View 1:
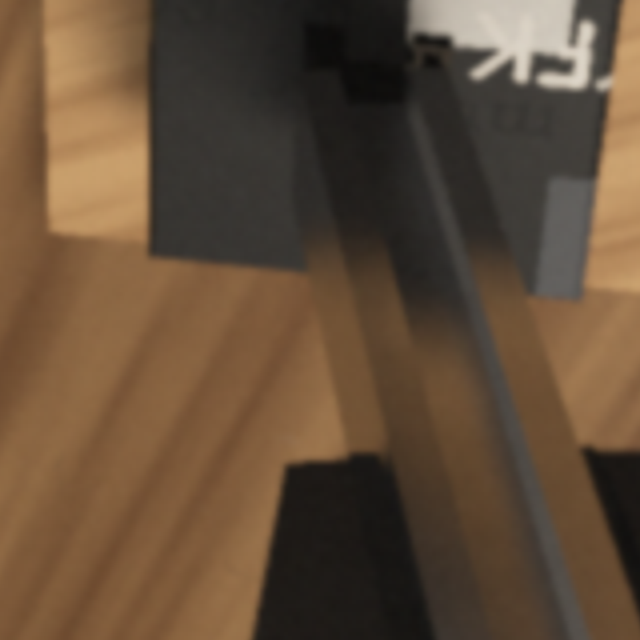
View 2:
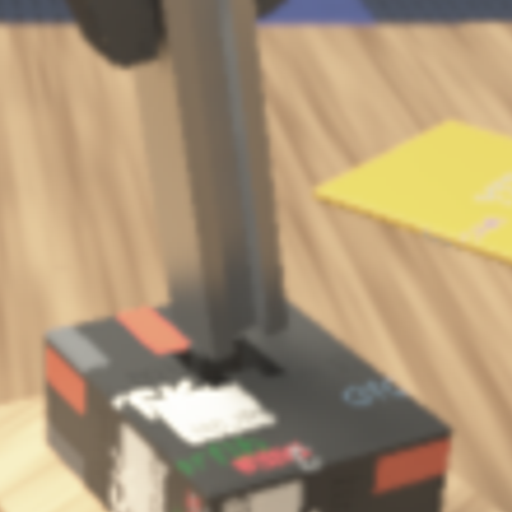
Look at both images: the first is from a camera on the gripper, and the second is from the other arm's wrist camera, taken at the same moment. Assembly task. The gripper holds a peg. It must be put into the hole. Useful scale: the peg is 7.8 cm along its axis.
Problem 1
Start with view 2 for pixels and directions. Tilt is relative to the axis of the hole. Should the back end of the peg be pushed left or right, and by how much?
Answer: Right, 8°
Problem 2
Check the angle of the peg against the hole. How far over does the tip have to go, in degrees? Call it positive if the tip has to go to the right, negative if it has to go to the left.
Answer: -8°
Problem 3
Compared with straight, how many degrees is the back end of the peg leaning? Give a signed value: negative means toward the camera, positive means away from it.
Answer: -11°
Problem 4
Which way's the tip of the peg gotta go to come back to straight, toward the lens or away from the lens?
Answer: Toward
